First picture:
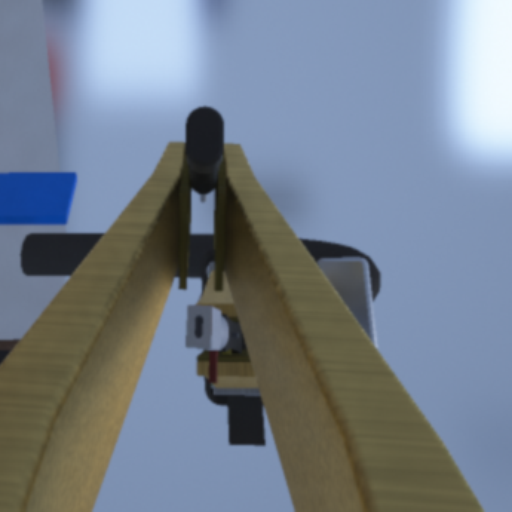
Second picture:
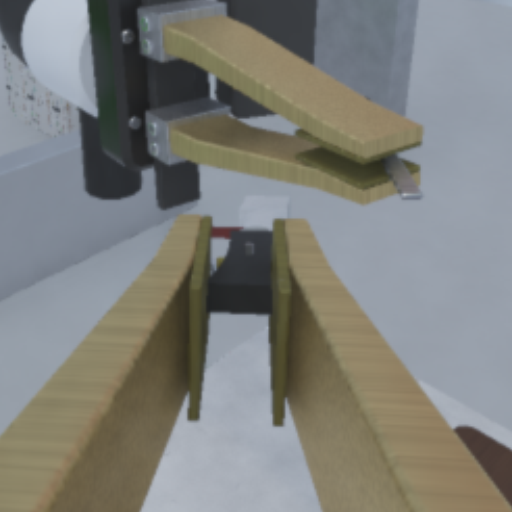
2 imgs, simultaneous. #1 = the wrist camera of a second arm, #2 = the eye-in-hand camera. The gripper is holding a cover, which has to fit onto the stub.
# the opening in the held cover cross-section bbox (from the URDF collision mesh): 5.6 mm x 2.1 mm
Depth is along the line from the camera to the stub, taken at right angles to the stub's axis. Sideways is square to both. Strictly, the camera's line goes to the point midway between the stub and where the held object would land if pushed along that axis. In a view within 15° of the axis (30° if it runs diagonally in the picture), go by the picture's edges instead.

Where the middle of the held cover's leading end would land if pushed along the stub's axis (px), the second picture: [266, 203]
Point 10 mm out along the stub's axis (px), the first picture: [203, 197]
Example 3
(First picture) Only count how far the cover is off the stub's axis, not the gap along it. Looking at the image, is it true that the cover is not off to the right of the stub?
Yes
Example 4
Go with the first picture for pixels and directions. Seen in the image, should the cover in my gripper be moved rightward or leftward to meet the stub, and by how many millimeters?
Rightward, 2 mm
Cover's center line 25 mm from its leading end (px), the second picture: [258, 239]
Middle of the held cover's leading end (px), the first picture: [198, 326]
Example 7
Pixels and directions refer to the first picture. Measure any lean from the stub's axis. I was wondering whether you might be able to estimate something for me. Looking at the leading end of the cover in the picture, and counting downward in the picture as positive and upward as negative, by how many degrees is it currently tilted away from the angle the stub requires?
-9°
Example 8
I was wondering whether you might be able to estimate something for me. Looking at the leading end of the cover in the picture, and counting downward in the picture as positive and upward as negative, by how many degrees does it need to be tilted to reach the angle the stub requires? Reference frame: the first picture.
+9°
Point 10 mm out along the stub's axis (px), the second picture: [423, 216]
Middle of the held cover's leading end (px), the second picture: [268, 210]
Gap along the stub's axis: 4 mm
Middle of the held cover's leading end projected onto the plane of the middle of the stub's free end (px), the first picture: [198, 328]
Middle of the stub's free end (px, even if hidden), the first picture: [203, 193]
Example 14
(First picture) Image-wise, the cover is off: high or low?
Low
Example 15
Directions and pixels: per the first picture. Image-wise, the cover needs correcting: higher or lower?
Higher
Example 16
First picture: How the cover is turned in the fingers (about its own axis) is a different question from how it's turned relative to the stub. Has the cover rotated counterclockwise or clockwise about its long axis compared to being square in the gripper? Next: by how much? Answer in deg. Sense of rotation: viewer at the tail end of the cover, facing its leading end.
3° counterclockwise
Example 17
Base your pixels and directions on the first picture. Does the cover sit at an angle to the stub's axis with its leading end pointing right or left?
Left
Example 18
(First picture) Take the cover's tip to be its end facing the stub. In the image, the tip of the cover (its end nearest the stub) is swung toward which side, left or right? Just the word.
left
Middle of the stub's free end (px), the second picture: [412, 197]
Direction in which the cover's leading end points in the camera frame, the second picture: [0.17, -0.13, 0.98]
